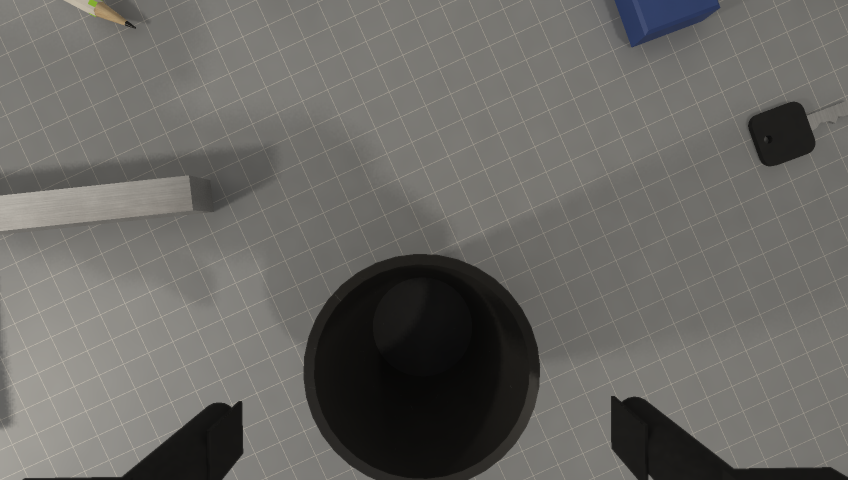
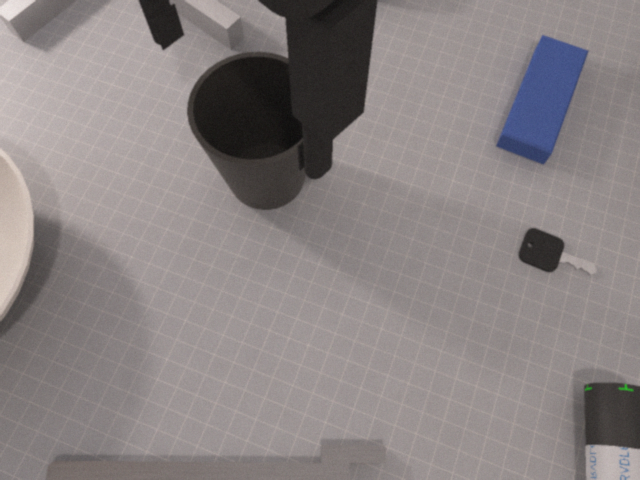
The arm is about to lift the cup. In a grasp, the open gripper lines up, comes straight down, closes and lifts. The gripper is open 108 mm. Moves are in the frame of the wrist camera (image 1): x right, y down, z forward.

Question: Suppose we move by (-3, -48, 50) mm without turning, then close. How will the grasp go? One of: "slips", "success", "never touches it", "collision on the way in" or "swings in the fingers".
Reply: slips

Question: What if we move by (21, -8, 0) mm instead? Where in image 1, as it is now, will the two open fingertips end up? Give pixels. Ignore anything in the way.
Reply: (315, 401) and (682, 396)

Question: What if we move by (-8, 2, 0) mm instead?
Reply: (215, 435) and (583, 430)

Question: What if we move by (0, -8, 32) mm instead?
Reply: (274, 372) and (578, 367)

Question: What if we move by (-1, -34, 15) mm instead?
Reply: (254, 303) and (589, 299)

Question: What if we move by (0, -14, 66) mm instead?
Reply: (297, 337) and (556, 333)

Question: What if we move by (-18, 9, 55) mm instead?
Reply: (244, 400) and (516, 396)
